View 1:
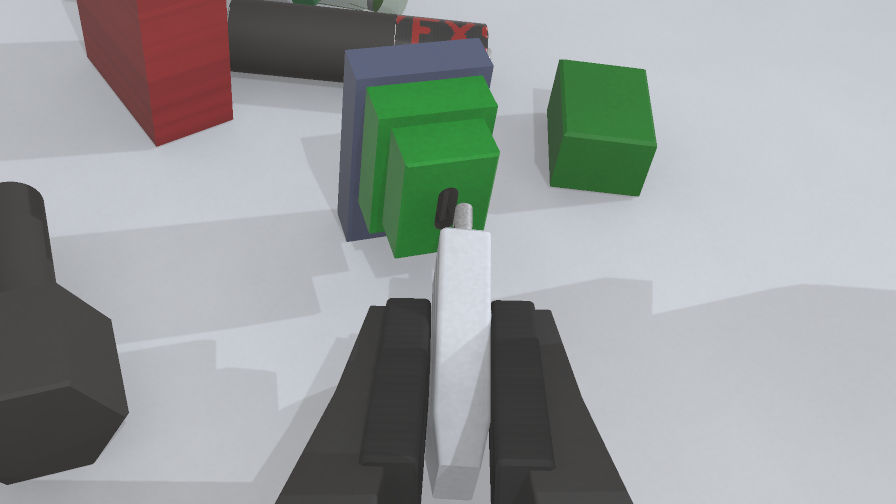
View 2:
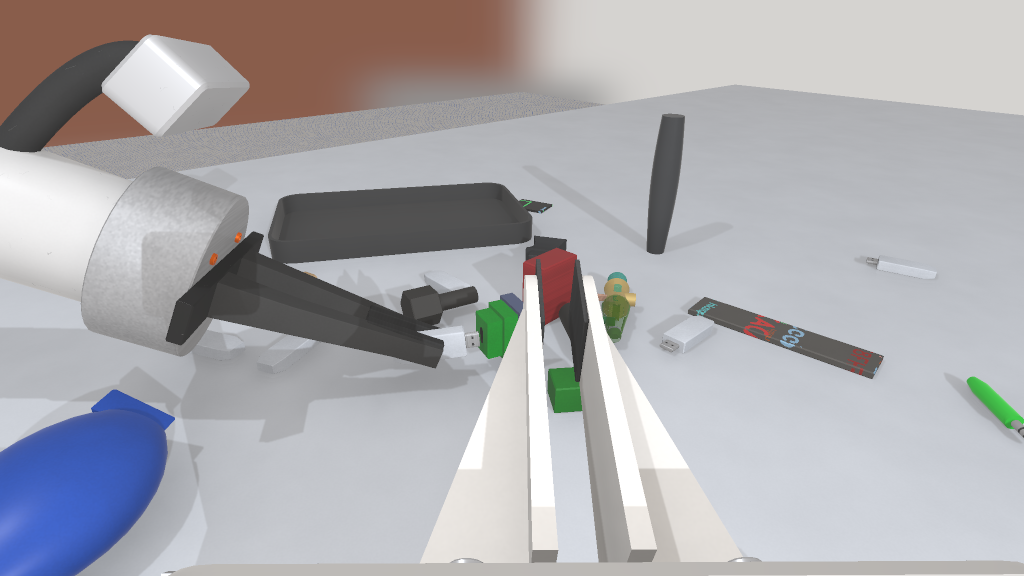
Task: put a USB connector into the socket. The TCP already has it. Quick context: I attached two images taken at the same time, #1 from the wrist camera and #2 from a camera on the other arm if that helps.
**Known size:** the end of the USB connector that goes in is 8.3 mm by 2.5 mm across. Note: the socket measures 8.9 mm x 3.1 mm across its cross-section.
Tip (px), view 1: x=461, y=219
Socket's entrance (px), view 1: x=446, y=209
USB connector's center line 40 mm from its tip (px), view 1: x=456, y=467
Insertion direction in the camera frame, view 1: [-0.29, -0.73, 0.61]
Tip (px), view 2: x=479, y=338
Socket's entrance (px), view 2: x=481, y=335
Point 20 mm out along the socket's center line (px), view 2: x=443, y=344
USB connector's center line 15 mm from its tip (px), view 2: x=448, y=343
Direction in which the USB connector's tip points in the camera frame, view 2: [0.98, -0.13, 0.11]
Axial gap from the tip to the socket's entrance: 2.1 mm
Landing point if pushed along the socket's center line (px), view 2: x=483, y=337
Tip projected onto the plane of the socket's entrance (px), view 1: x=457, y=209
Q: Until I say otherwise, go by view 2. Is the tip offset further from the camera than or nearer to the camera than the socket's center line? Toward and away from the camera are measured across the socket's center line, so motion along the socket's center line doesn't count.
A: Nearer
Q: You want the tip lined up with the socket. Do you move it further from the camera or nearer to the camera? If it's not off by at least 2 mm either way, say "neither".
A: neither
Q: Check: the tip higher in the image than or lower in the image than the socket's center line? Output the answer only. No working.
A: Lower
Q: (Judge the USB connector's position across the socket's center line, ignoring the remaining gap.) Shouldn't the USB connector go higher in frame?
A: Yes
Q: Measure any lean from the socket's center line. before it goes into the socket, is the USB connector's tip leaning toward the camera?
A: yes
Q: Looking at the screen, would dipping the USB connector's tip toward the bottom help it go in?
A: No
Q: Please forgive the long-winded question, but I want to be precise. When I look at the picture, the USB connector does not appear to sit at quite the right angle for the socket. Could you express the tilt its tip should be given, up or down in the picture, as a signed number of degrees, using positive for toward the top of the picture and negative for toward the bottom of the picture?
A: +6°
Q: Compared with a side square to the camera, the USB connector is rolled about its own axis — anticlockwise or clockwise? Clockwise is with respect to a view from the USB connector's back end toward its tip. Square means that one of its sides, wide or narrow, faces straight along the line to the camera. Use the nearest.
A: Clockwise
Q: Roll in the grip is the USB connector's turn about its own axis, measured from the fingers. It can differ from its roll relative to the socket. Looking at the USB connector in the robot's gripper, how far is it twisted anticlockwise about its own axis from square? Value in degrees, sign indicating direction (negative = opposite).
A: -5
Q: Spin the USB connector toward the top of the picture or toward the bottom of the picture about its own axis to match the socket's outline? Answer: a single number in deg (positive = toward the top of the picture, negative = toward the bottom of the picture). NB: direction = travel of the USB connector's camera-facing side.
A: -2
